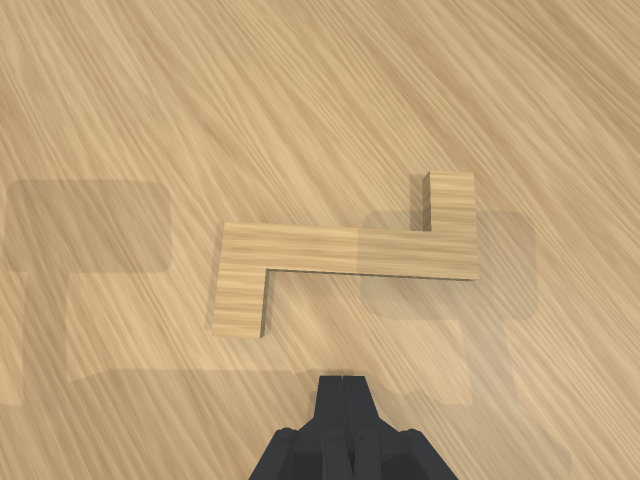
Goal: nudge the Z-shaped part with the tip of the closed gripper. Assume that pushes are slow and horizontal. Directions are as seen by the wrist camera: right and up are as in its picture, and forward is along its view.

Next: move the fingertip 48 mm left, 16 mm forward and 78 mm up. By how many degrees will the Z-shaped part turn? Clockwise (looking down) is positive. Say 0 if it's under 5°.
30

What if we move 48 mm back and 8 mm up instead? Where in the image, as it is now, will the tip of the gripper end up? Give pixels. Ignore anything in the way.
[354, 450]
